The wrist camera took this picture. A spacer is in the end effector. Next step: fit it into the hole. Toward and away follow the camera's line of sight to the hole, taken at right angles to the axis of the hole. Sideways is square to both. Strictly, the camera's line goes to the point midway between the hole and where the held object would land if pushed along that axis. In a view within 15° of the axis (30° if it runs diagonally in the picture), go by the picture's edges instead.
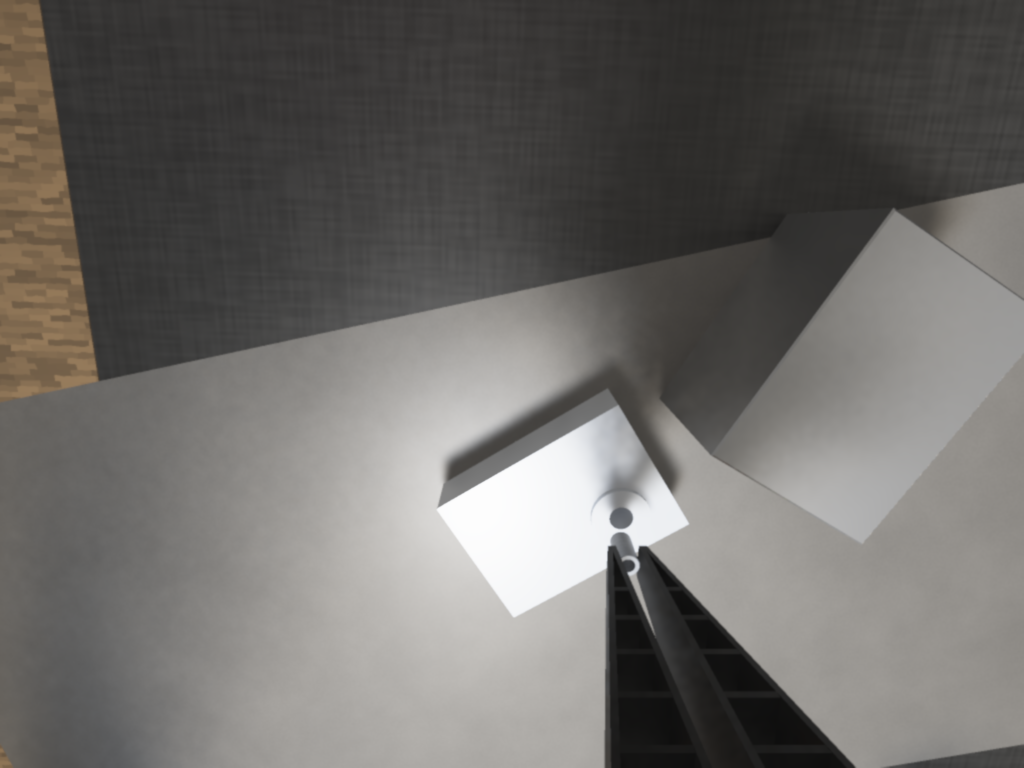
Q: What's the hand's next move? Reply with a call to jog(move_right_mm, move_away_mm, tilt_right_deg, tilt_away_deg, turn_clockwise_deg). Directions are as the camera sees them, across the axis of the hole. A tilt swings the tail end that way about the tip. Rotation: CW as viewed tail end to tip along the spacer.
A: jog(3.1, -0.4, 2, 2, 0)
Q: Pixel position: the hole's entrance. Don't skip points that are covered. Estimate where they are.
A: [621, 518]
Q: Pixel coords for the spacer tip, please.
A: [620, 541]
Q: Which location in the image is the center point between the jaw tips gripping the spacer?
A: [626, 560]
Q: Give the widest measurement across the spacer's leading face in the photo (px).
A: 21 px
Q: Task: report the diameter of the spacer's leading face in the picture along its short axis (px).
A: 19 px
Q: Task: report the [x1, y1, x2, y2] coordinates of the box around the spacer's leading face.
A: [610, 531, 631, 551]
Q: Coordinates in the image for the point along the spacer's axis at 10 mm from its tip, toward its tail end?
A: [625, 556]
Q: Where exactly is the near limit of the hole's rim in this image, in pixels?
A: [617, 508]
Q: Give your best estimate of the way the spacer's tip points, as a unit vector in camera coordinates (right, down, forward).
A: [0.04, -0.24, 0.97]
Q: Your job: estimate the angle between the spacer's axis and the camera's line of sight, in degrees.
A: 29 degrees
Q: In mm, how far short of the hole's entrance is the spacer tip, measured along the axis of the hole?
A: 13.6 mm
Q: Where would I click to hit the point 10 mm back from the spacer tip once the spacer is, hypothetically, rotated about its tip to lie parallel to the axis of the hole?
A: [626, 557]
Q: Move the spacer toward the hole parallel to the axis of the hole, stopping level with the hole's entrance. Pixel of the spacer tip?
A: [613, 522]
